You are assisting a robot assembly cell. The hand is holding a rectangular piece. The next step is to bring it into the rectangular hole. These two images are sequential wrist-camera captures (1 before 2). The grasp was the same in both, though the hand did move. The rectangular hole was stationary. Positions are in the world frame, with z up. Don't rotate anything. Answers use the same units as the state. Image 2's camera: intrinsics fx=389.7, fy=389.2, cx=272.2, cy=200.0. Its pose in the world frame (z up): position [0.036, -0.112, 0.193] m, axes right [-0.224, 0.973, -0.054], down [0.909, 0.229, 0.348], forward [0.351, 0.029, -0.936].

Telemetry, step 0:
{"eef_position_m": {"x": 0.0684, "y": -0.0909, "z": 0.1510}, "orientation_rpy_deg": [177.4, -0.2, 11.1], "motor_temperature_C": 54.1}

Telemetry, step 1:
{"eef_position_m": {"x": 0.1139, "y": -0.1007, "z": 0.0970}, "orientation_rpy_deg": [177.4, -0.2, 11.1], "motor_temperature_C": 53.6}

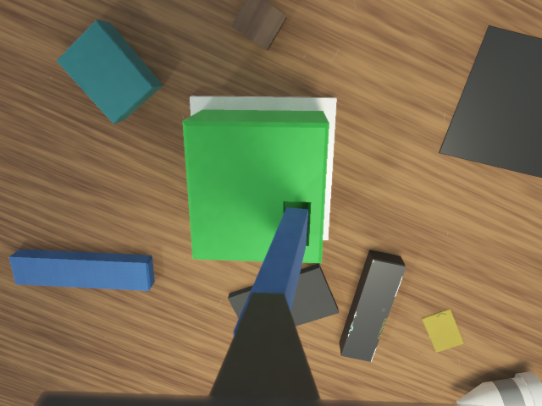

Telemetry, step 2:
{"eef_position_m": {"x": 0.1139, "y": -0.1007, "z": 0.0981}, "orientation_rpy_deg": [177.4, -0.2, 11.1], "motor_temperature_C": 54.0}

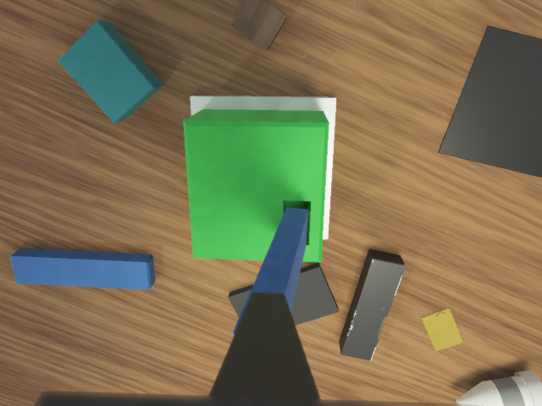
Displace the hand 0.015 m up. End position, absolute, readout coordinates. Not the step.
{"x": 0.1139, "y": -0.1007, "z": 0.1131}

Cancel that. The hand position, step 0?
{"x": 0.0684, "y": -0.0909, "z": 0.1510}
